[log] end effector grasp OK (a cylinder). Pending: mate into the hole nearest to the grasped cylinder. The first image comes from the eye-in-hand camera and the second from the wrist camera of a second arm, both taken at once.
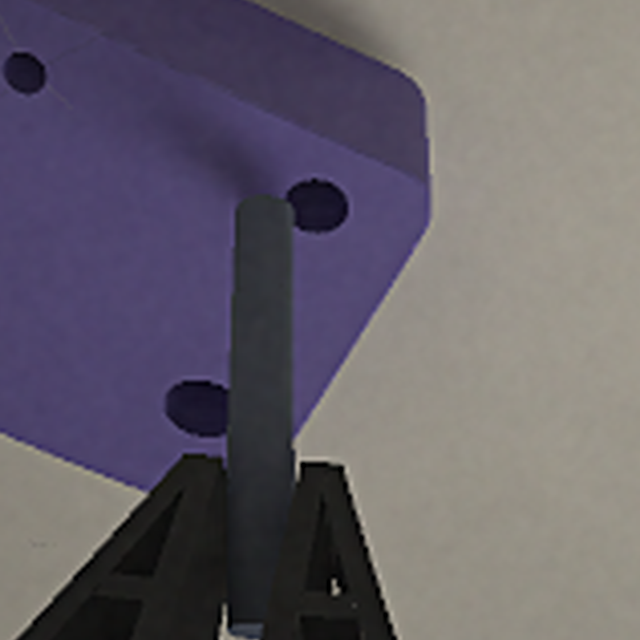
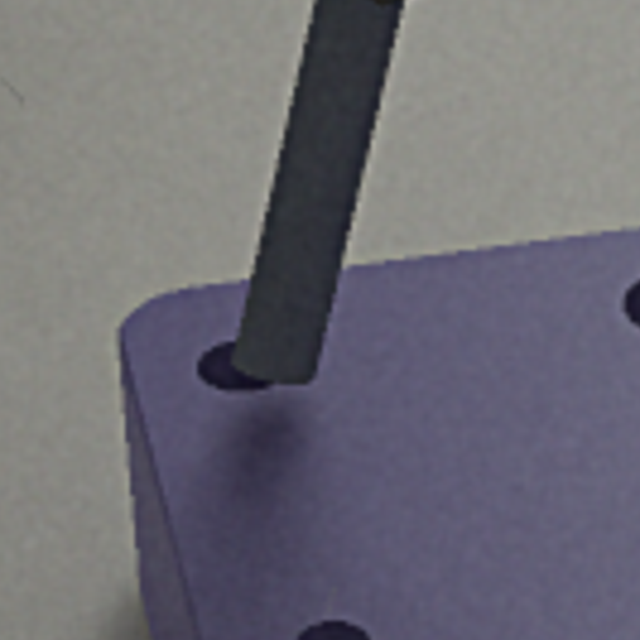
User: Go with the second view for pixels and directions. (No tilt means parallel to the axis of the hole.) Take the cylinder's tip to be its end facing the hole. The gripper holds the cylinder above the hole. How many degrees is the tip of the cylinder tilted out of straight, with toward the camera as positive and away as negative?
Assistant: +14°
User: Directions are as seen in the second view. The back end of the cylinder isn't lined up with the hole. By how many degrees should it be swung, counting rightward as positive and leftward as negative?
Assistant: -16°
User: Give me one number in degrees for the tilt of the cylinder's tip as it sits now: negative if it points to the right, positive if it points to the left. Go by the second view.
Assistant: +16°
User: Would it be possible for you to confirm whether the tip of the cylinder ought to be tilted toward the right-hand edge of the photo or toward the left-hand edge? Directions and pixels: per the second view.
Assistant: It ought to be tilted toward the right-hand edge.
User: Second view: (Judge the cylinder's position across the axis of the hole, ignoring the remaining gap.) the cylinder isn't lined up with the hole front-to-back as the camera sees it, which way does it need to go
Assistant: back, away from the camera
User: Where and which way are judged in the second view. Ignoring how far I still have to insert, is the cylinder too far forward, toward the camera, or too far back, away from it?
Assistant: It's too far forward.
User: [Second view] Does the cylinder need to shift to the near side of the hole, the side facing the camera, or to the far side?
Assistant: far
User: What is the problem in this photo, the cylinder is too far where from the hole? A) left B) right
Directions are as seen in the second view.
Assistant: B
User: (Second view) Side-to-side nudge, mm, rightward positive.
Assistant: -2 mm
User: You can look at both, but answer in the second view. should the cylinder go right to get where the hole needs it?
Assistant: no
